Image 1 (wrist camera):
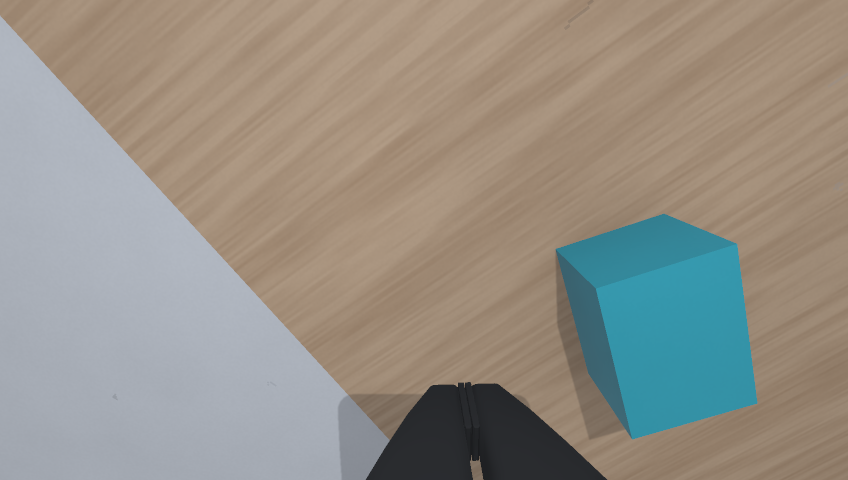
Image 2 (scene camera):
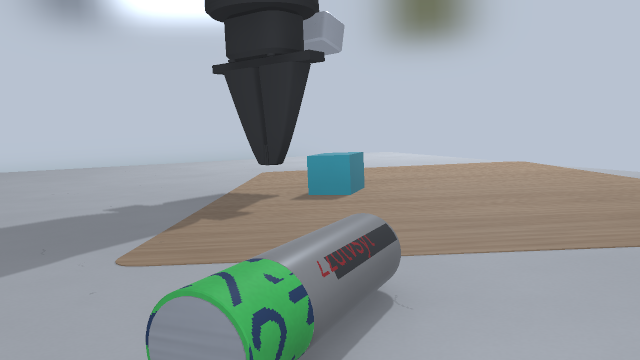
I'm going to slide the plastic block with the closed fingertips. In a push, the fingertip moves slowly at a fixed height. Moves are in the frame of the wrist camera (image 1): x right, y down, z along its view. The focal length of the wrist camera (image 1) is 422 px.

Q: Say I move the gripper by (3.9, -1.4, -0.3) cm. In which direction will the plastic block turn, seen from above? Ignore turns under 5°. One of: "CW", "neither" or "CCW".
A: neither

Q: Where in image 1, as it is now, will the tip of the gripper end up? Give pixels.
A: (643, 339)

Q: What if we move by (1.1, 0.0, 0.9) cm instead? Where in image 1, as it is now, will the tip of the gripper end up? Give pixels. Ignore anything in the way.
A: (506, 383)

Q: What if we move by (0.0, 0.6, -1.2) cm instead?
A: (469, 450)

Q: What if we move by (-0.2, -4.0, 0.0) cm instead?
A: (454, 220)
